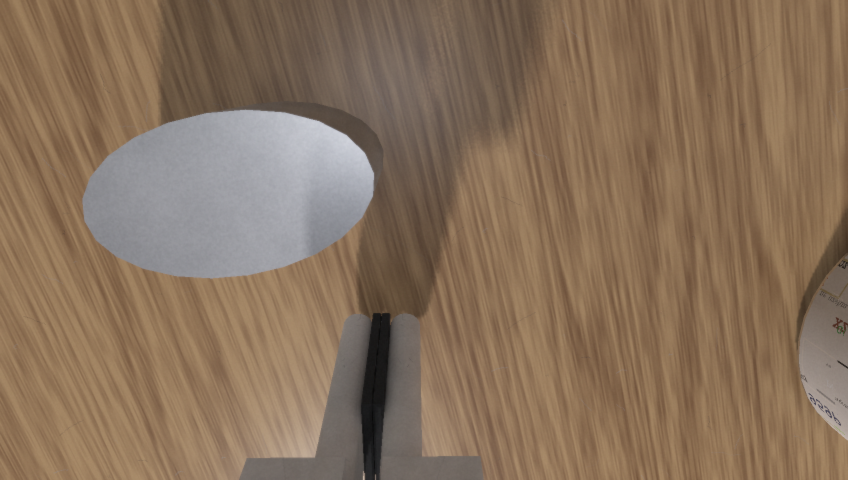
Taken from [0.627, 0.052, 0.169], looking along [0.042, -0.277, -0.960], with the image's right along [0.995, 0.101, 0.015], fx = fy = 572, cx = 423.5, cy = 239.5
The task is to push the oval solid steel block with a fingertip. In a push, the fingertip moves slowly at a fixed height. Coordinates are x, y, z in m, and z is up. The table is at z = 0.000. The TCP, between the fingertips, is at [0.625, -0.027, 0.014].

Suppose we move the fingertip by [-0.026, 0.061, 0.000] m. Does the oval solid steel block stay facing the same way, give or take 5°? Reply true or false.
false
